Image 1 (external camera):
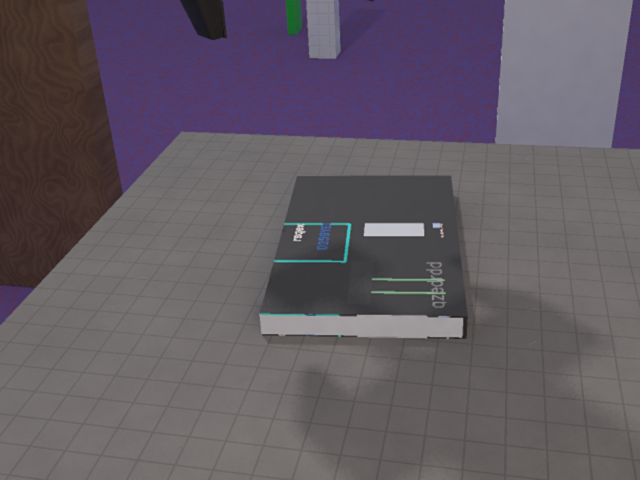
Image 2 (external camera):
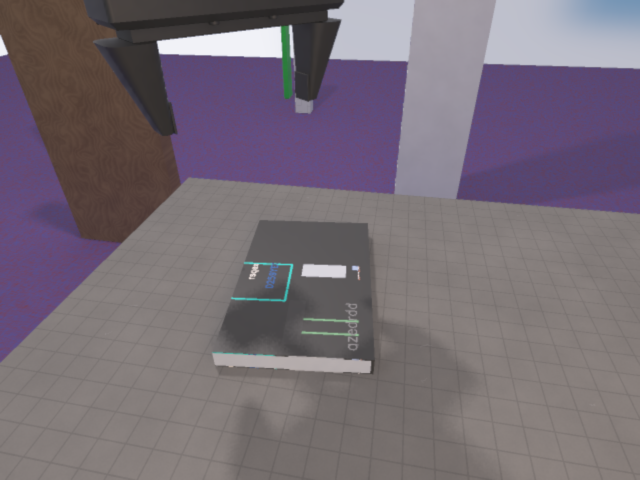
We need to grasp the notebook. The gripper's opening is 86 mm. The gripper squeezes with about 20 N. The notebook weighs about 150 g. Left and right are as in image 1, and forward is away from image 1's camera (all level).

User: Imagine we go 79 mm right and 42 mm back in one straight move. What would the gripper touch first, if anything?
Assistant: Nothing
